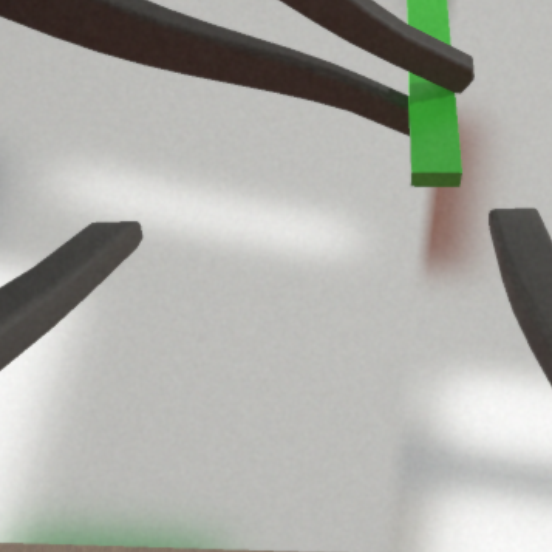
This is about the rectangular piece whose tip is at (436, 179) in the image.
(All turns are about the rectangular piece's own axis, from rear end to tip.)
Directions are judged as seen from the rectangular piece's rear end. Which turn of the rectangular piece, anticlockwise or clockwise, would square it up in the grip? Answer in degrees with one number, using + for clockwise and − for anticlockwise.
-29

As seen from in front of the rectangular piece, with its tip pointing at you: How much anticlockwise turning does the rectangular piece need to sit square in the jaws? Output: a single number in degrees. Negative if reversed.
-29

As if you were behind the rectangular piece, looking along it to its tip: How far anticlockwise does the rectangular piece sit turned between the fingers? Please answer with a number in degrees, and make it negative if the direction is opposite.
-29

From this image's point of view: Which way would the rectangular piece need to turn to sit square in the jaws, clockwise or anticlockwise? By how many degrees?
Clockwise, 29°
